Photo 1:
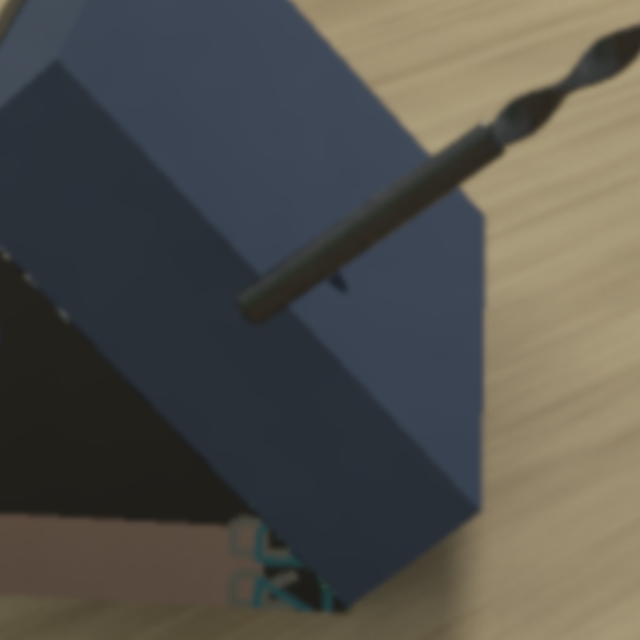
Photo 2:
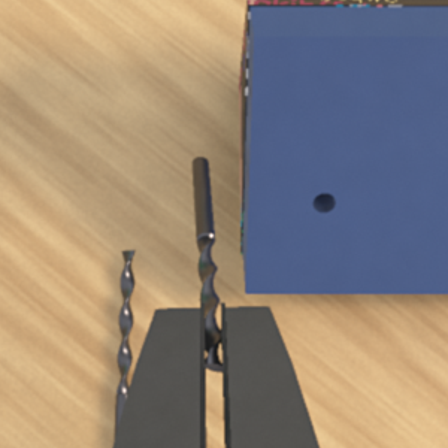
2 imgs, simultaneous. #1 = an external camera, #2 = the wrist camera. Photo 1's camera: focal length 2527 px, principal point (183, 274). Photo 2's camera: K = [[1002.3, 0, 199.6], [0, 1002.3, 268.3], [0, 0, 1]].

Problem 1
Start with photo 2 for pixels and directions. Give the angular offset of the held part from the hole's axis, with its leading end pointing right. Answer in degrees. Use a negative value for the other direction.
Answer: -1
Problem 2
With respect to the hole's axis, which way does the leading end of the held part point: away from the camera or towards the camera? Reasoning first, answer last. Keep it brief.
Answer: Leading end at (200, 163)
50 mm back along its center line: (212, 338)
If it were straight, that would be at (201, 320)
The difference has a component of 19.6 px away from the camera
At about 5.43 px/mm, that's 19.6 / 5.43 = 3.6 mm
Its back end leans asin(3.6 / 50) = 4° that way, so its leading end points towards the camera
Answer: Towards
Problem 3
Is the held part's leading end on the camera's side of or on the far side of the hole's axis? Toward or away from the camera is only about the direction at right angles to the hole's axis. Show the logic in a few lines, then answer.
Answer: Photo 2: leading end at (200, 163), hole at (324, 203)
Photo 1: leading end at (245, 311), hole at (332, 274)
Let g be the gap along the axis, d the offset away from photo 2's camera, and s the offset to the right in photo 2
s ≈ -22.6 mm
In photo 2 it looks -12.4 mm out along the axis: 0.51 g + 0.86 d + 0.1 s = -12.4
In photo 1 it looks -7.5 mm out along the axis: 0.95 g + 0.12 d + 0.28 s = -7.5
Solving: g = 0.3 mm, d = -12.0 mm
Answer: Camera's side
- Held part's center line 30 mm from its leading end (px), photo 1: (544, 101)
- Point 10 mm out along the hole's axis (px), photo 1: (415, 208)
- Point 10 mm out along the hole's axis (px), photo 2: (330, 230)
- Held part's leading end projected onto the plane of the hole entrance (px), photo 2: (200, 162)
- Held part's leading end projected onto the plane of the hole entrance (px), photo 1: (243, 313)
